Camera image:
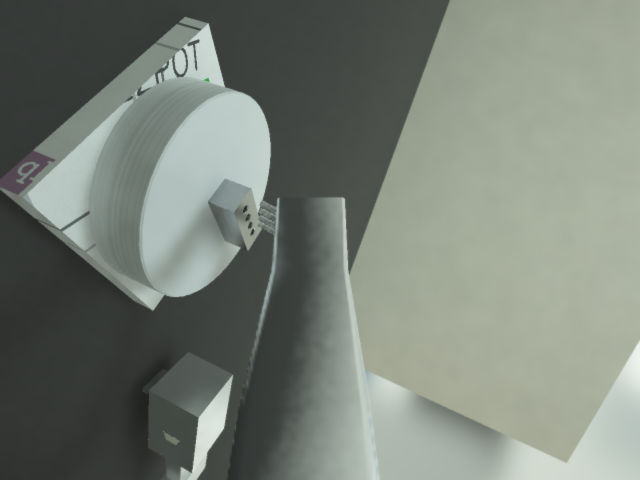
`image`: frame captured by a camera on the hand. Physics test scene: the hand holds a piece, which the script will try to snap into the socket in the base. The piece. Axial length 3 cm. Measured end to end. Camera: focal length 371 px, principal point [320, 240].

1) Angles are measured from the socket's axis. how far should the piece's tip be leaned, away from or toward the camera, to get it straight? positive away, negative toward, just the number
+11°
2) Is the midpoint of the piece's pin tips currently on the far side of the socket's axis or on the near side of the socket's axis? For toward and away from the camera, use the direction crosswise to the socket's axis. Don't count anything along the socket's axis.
near side
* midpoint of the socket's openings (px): [249, 221]
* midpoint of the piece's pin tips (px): [259, 213]
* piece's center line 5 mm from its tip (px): [272, 220]
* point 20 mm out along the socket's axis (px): [299, 241]
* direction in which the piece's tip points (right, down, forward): [-0.88, -0.47, 0.03]
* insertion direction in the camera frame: [-0.91, -0.36, 0.21]
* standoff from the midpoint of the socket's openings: 3.8 mm
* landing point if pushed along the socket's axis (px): [250, 210]
